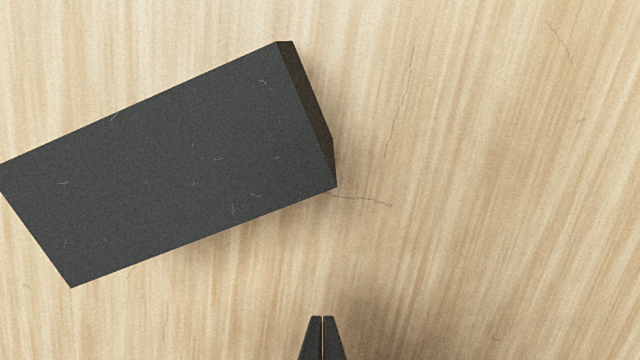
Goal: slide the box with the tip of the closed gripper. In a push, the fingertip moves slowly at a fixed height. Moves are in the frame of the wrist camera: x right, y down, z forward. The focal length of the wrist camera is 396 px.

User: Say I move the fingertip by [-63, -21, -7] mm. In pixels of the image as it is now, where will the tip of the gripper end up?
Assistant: [73, 249]

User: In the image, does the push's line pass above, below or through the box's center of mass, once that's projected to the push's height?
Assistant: Below it

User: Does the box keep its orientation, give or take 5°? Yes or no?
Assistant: No
